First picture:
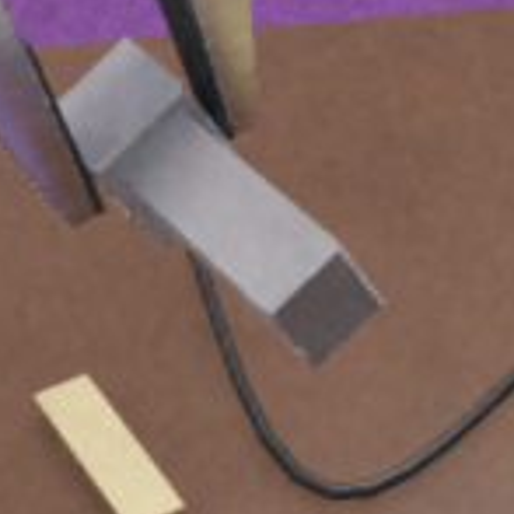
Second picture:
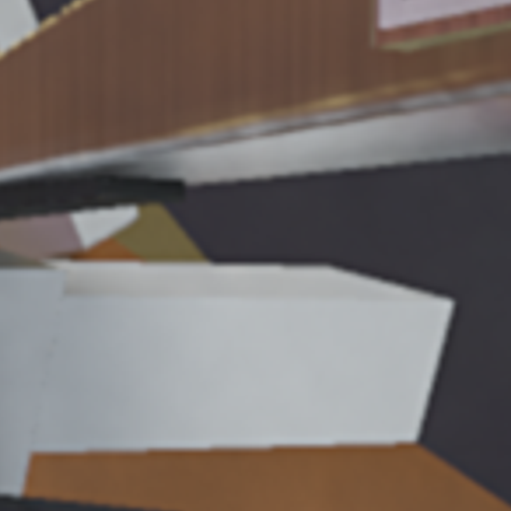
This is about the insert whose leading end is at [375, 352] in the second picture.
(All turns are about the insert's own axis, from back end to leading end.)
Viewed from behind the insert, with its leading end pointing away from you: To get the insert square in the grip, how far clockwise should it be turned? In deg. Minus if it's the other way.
-16

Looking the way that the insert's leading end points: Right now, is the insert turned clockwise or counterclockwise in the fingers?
Clockwise
